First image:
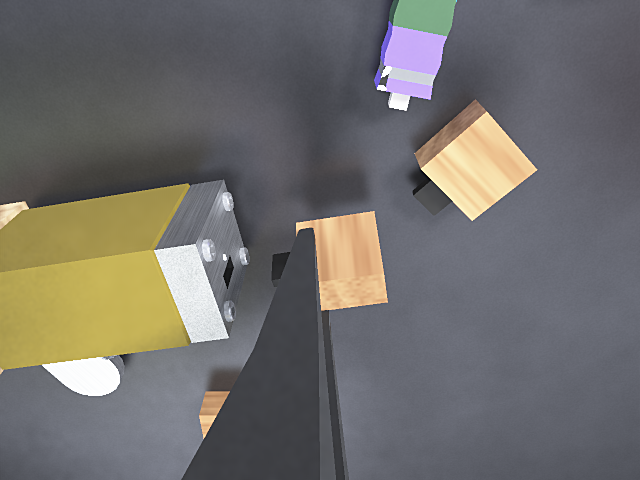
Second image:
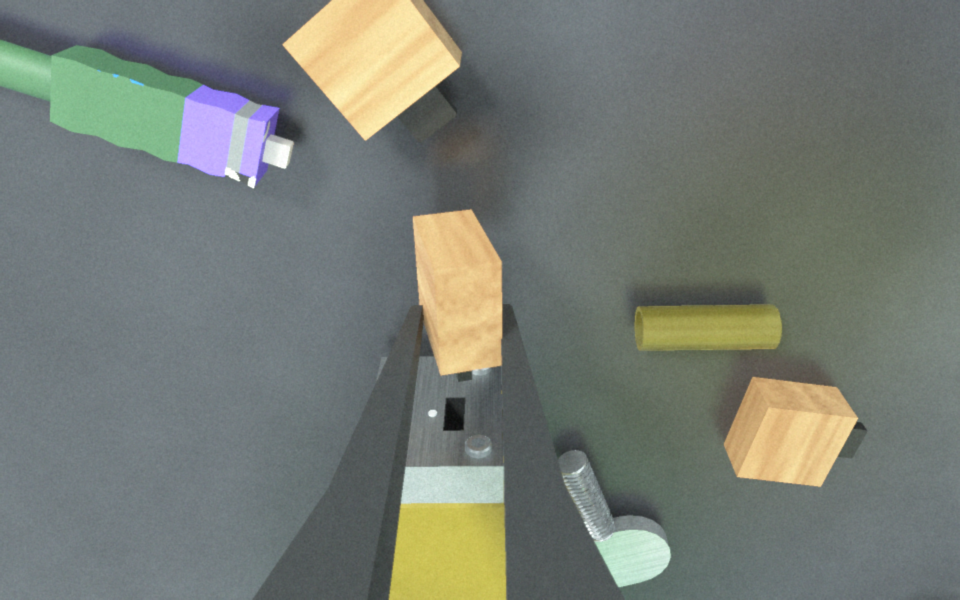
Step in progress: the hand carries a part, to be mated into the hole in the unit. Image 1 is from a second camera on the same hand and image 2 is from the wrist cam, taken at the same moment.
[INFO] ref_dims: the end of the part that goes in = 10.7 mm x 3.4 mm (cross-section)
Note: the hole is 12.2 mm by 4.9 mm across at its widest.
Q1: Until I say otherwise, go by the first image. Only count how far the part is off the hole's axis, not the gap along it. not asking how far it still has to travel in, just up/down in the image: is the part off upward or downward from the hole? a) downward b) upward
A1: a
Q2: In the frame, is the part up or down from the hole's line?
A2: It's down from the line in the frame.
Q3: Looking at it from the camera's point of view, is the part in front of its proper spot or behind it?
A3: behind
